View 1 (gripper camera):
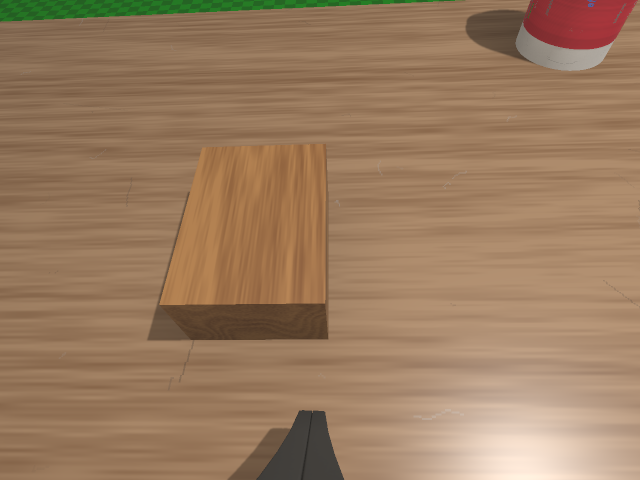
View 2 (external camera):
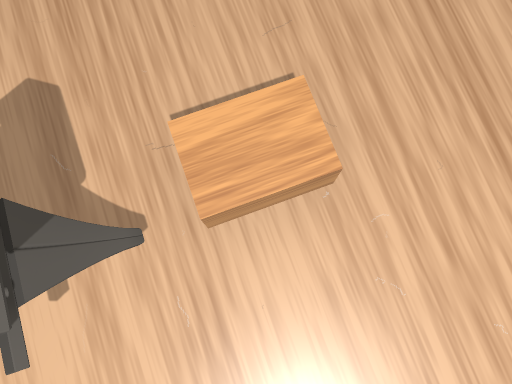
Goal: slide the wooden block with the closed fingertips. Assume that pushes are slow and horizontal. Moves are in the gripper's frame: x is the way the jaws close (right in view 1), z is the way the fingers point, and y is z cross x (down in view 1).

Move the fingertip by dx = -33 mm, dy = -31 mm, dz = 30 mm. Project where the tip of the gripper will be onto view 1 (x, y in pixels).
[234, 294]

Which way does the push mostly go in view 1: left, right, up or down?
up

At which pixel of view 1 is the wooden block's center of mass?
[261, 237]

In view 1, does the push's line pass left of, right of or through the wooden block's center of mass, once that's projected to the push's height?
Left of it

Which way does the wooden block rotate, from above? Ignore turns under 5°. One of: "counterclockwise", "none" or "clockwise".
clockwise

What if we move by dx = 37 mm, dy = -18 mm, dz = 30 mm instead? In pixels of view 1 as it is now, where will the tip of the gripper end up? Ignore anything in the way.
[414, 330]

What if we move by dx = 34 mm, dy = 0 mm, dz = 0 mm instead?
[418, 420]

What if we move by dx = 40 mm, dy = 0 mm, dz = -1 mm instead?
[439, 423]

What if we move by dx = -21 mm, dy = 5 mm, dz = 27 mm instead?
[265, 385]
